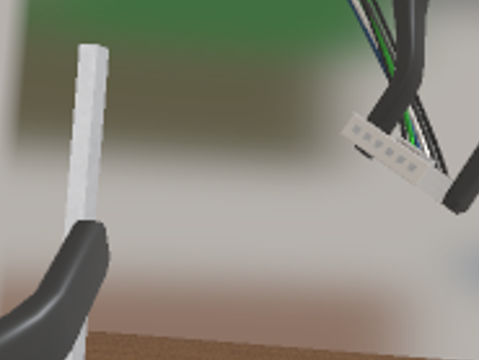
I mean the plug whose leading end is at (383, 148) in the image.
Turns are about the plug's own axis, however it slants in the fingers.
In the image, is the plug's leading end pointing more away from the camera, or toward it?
toward
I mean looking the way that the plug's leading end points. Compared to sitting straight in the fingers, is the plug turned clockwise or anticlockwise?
anticlockwise
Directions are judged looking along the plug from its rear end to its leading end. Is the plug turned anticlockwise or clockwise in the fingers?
anticlockwise
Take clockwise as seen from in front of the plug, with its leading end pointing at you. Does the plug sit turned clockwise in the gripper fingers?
yes
